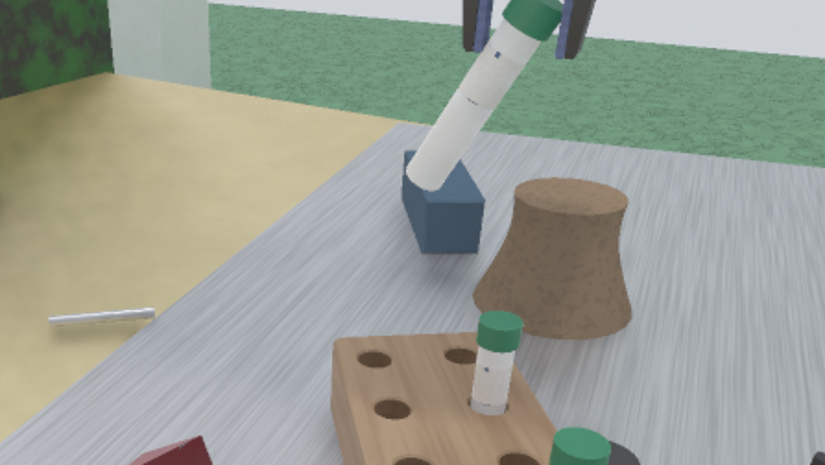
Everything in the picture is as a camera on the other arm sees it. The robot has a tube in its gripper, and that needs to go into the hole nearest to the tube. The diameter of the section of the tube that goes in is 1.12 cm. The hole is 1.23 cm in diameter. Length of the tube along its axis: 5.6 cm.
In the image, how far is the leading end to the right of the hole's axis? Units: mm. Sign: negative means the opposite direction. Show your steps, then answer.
Leading end at (421, 179), hole at (392, 407)
Gap along the axis ≈ 78.0 mm
Pushed straight in, it lands at (401, 404)
Its miss has a component of 8.2 px to the right
Scale that way ≈ 3.05 px/mm
Offset = 8.2 / 3.05 = 2.7 mm
Answer: +2.7
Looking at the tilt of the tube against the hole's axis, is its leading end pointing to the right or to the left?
Left
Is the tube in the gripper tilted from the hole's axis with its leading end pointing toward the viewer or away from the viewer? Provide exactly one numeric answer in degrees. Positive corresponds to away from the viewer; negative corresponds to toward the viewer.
+8
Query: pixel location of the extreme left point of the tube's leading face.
(406, 171)
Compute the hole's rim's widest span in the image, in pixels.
37 px
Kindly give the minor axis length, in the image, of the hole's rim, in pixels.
20 px
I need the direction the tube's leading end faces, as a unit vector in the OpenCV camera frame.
[-0.39, 0.67, 0.63]
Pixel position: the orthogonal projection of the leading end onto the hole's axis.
(411, 182)
